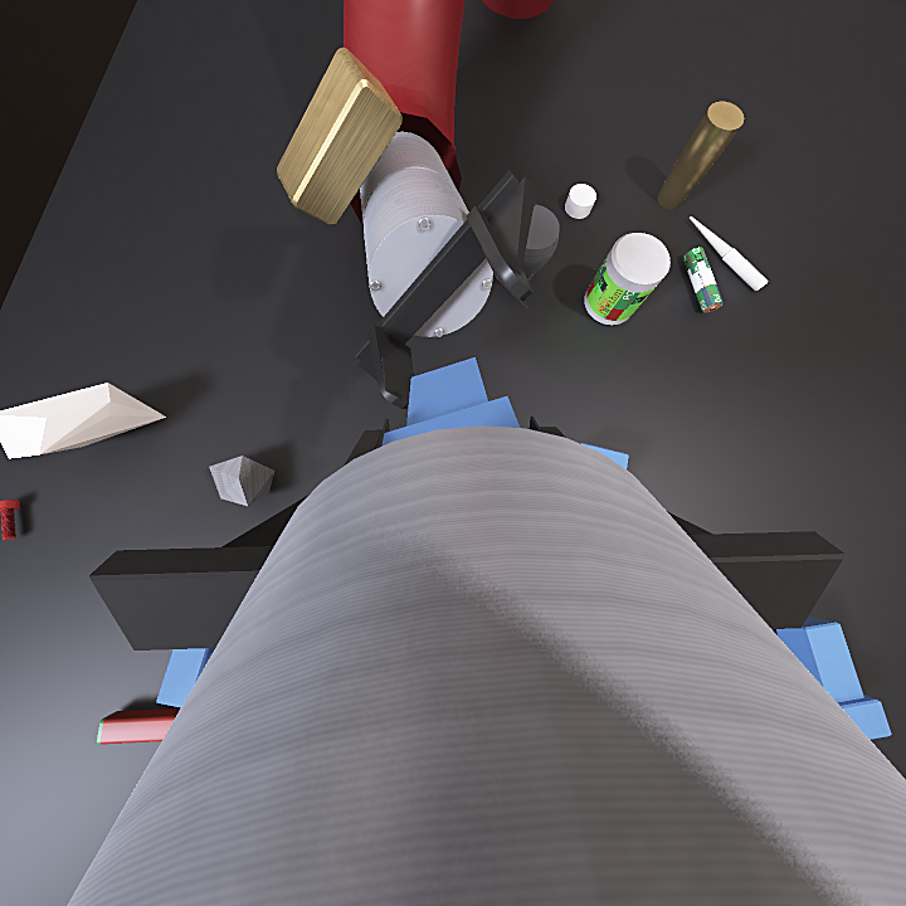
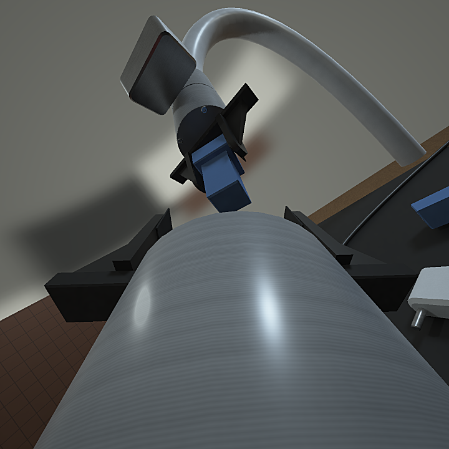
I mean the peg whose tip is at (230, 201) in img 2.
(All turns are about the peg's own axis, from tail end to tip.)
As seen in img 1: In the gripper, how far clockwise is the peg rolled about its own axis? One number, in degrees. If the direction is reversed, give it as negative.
-17
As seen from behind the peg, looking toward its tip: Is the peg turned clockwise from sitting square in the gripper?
no
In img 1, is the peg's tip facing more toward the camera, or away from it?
away
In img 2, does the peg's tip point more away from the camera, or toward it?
toward
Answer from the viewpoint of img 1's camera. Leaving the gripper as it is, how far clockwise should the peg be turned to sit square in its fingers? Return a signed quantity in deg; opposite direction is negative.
17
